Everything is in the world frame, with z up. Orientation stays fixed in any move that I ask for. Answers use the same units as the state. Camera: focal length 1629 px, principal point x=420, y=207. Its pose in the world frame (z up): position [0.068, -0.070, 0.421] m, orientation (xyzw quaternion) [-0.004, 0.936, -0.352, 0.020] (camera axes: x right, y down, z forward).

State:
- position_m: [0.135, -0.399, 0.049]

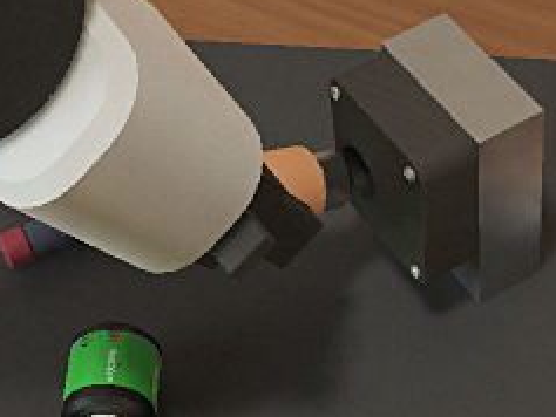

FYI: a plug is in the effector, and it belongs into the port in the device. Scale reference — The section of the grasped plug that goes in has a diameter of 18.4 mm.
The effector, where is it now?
[0.135, -0.399, 0.049]

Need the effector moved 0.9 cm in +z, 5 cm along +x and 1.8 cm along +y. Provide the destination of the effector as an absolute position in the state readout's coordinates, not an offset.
[0.185, -0.381, 0.058]
